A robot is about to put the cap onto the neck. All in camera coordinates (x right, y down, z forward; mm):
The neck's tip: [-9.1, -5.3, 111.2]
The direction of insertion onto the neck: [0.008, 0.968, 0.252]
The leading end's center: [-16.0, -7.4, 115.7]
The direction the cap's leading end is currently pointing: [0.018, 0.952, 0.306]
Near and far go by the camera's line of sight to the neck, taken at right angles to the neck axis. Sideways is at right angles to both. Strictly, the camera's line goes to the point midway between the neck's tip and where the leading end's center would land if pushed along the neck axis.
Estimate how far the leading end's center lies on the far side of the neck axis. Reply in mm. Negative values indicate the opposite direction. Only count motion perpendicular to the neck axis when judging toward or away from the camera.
5.7
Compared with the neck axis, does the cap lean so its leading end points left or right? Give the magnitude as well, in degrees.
right, 1 degree
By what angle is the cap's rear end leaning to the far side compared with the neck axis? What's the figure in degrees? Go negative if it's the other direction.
-3
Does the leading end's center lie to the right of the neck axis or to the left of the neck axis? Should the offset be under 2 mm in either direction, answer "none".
left
